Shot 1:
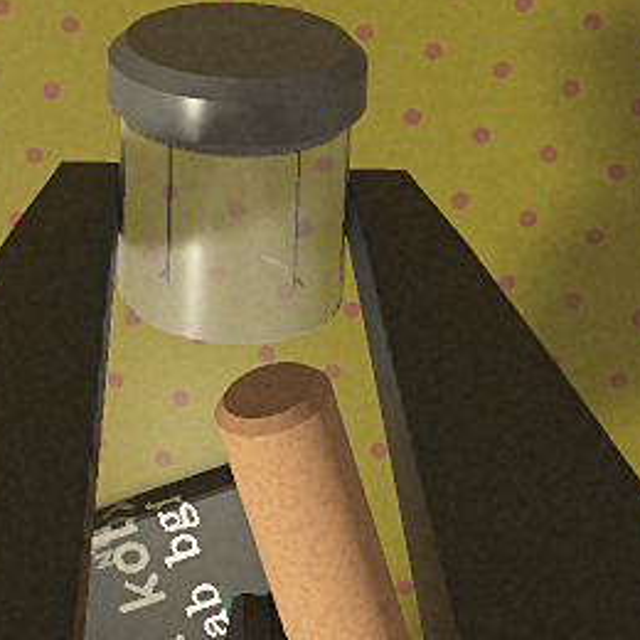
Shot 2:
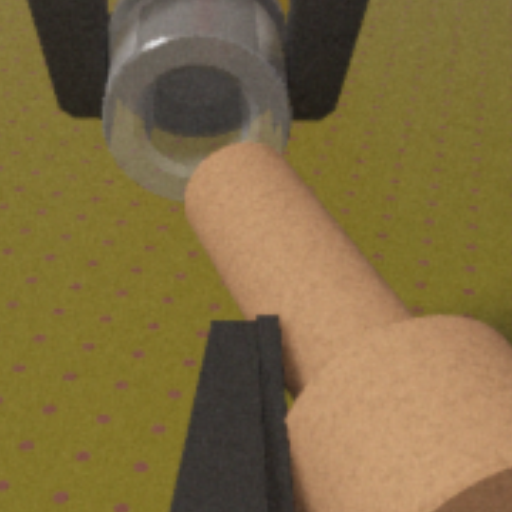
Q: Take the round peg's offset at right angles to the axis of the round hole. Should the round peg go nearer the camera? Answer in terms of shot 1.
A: Yes
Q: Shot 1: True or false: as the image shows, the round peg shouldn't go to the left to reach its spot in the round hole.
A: False
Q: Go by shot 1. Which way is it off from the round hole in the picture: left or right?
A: Right
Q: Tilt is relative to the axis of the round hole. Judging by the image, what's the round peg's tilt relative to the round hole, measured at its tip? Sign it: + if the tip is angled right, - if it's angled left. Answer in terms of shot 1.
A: -18°
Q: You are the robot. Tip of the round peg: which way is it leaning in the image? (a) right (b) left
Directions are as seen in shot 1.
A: b
